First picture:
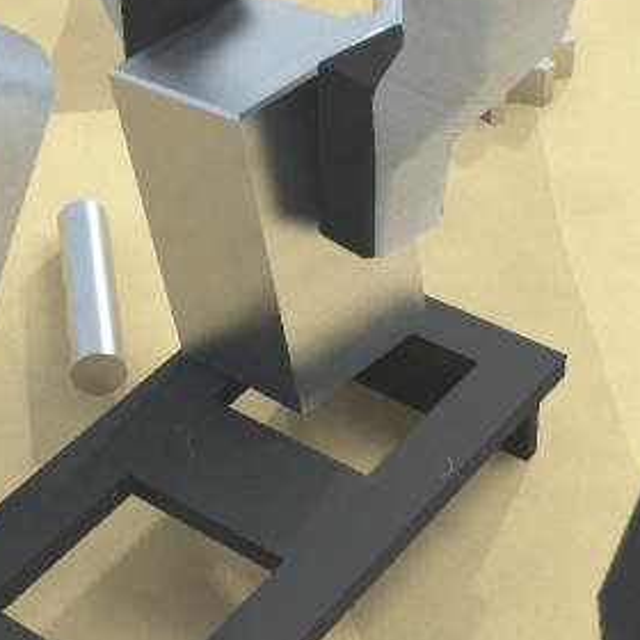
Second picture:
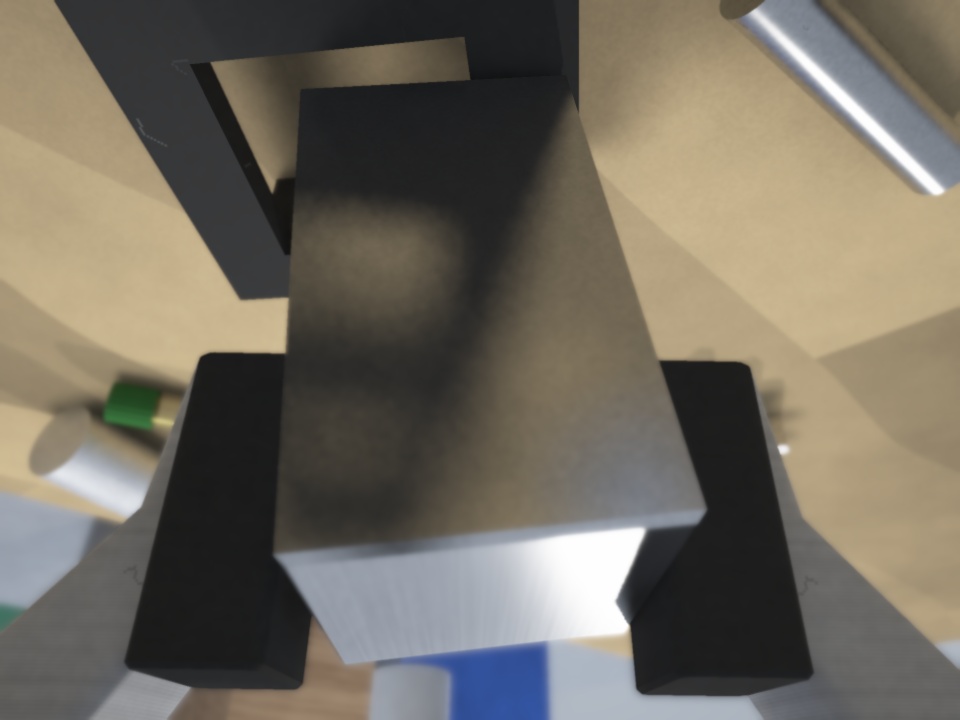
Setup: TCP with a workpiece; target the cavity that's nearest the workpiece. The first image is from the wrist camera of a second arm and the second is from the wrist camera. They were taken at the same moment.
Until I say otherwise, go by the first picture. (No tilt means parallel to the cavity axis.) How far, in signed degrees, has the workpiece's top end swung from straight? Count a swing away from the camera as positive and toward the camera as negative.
+5.0°

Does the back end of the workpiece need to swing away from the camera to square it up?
No

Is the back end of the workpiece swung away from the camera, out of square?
Yes

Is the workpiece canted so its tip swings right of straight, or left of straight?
Right

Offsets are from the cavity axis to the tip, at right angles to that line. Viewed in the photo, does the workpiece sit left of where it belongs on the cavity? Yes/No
Yes

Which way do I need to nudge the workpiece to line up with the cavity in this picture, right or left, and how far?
Right, 6.5 mm

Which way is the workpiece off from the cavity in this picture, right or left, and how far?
Left, 6.5 mm

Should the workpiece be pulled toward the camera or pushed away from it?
pulled

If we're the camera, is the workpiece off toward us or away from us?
away from us

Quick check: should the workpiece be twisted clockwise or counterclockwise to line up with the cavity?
counterclockwise

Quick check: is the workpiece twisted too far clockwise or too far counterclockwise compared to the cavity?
clockwise

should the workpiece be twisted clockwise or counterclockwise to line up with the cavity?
counterclockwise
